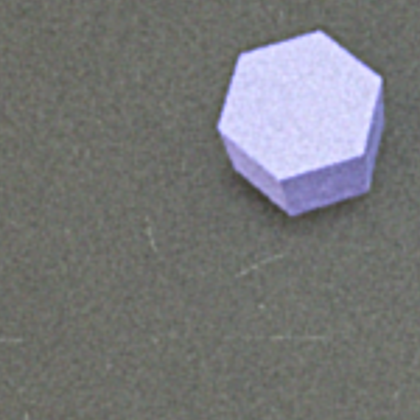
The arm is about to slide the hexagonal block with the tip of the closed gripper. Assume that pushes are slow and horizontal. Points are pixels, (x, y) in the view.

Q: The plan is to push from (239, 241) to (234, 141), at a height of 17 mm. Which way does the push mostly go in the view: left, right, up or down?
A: up

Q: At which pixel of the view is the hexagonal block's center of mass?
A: (305, 124)

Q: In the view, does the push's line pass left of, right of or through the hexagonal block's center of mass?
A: Left of it

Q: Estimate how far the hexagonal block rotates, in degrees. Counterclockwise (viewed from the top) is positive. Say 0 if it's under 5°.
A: -17
